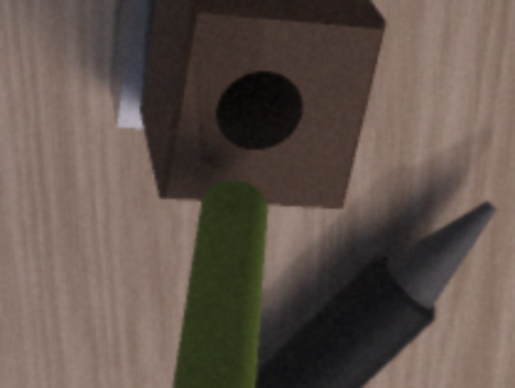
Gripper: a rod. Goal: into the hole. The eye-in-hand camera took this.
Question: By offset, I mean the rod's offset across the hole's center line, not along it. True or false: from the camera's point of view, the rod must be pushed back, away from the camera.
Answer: False

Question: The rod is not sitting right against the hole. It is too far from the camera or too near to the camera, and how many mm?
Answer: Too far from the camera, by 9.5 mm.

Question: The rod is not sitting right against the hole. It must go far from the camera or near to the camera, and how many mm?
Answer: Near to the camera, by 9.5 mm.

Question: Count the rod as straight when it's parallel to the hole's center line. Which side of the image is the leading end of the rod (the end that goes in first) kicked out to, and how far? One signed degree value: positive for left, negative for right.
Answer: -14°

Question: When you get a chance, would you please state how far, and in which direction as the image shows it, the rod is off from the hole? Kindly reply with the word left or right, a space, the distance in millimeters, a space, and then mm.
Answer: left 7.8 mm

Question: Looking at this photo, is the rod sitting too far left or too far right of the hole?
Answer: It's sitting too far left.
